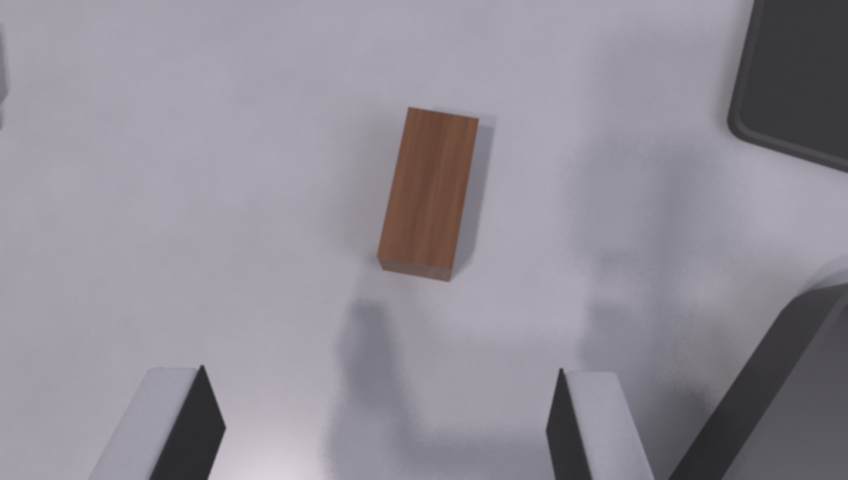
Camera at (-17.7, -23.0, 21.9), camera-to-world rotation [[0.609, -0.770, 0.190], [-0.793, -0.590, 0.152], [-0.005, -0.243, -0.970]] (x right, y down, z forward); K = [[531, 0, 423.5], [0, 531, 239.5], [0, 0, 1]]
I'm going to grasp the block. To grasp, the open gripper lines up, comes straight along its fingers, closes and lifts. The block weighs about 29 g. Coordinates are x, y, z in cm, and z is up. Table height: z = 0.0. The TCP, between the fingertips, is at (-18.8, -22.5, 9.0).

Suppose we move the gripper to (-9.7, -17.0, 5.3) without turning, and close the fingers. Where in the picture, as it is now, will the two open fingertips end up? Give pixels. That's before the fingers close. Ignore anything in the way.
(318, 77) and (542, 78)

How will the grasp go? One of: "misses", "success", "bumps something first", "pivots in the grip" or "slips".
misses

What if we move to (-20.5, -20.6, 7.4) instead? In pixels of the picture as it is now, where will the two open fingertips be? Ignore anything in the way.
(139, 401) and (438, 403)

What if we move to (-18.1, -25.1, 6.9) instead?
(335, 433) and (628, 436)

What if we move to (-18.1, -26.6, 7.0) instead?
(377, 471) and (677, 474)

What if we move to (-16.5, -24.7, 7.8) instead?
(358, 375) and (661, 378)

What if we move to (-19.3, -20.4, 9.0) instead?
(137, 358) and (466, 361)

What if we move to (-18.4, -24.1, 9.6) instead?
(268, 432) and (627, 435)

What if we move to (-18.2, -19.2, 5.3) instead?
(196, 309) and (446, 311)
